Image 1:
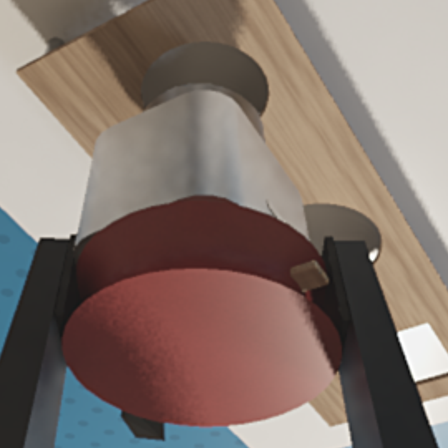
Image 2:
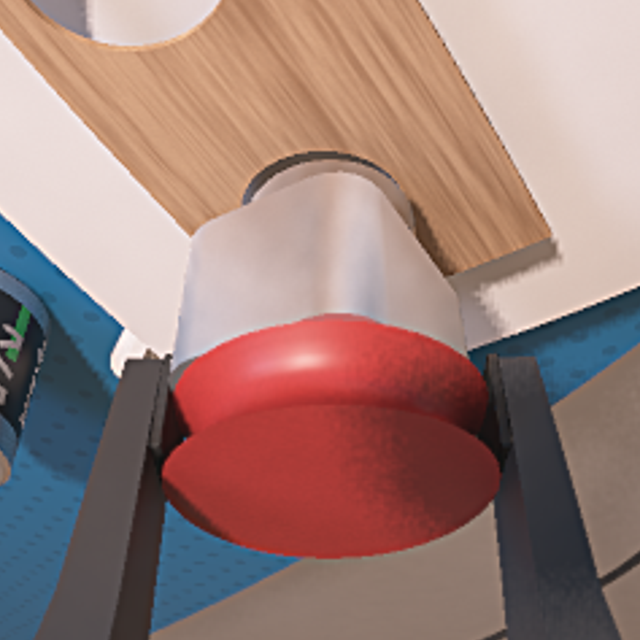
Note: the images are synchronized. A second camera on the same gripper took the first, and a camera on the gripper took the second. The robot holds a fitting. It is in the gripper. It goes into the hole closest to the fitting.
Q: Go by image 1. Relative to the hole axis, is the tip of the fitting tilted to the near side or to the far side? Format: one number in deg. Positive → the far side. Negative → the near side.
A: -1
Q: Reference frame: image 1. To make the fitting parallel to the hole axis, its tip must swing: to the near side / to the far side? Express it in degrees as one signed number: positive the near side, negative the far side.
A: -1
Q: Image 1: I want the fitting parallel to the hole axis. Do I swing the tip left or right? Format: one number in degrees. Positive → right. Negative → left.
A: -1
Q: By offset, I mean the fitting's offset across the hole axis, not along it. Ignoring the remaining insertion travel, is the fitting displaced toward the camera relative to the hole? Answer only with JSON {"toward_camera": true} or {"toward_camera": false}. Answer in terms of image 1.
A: {"toward_camera": false}
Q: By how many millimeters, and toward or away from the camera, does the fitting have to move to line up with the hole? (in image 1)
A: 5.5 mm toward the camera.
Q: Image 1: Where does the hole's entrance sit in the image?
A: [204, 95]
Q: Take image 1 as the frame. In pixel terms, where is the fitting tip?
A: [200, 130]
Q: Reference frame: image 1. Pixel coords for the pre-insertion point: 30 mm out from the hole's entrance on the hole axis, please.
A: [207, 180]
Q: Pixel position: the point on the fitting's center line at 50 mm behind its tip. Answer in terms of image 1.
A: [200, 313]
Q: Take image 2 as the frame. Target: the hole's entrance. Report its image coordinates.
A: [323, 213]
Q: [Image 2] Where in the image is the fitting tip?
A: [329, 220]
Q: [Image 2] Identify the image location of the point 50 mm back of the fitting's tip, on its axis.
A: [330, 447]
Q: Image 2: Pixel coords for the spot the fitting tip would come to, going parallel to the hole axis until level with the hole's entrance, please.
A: [329, 193]
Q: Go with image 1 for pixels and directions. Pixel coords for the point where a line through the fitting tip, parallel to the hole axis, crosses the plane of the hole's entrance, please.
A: [199, 112]
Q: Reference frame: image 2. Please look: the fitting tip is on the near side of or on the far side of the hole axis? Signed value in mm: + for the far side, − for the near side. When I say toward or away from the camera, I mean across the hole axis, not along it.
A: -5.5
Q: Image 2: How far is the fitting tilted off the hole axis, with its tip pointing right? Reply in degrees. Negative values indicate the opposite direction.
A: -1
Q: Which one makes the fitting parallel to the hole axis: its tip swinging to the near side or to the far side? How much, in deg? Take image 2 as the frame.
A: Near side, 1°
